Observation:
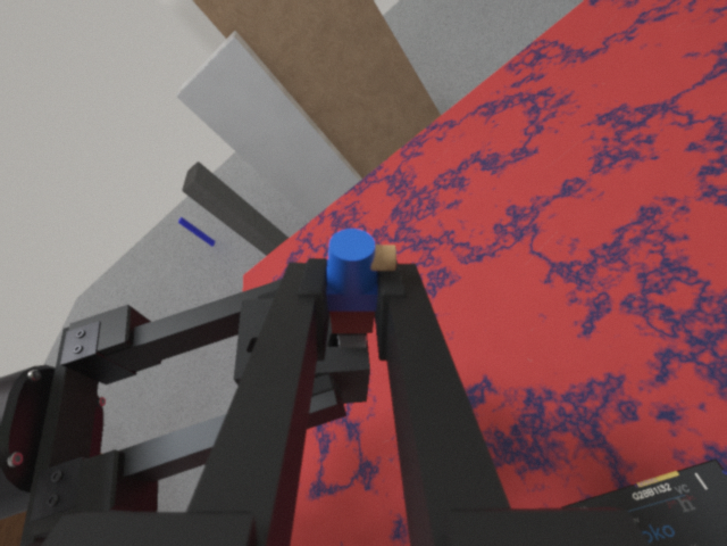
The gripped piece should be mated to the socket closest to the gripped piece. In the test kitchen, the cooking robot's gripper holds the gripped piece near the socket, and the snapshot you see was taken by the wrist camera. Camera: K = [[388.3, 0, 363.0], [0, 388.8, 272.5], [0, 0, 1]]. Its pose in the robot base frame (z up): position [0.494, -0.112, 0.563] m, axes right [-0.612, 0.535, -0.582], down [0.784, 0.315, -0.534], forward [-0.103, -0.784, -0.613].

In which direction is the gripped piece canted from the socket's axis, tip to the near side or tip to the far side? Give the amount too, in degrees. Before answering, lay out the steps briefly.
If it were straight, the gripped piece would be seen about 25° from end-on
It's seen about 21° from end-on
Its tail end leans 25 - 21 = 4° to the near side, so its tip points to the far side
=> Far side, 4 deg

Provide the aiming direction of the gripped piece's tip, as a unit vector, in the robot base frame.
[0.33, -0.52, -0.79]

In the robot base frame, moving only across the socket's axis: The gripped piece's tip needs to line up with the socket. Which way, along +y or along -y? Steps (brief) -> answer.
Move right ≈ -4.4 mm, along [-0.63, 0.50, -0.60]
Move to the far side ≈ 1.5 mm, along [-0.68, -0.73, 0.11]
y: -4.4 × 0.5 + 1.5 × -0.73 = -3.3 mm
=> -y

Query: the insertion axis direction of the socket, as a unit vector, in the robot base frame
[0.38, -0.48, -0.79]

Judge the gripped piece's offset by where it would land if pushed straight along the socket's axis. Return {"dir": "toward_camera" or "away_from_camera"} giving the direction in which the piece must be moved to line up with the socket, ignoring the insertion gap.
{"dir": "away_from_camera"}

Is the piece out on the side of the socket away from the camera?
No

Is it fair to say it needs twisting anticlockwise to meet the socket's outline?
Yes

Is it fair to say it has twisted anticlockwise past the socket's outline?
No

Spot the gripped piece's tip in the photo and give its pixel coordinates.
(352, 341)

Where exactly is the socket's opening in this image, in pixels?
(341, 339)

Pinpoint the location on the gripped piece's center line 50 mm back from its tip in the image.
(352, 280)

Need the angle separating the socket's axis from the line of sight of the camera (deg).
25 deg

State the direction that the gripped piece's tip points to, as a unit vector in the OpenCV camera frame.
[-0.02, 0.52, 0.85]

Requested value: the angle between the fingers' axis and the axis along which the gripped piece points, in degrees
55 deg

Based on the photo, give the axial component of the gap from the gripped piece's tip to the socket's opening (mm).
0.7 mm

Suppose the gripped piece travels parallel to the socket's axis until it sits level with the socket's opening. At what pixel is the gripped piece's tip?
(352, 342)
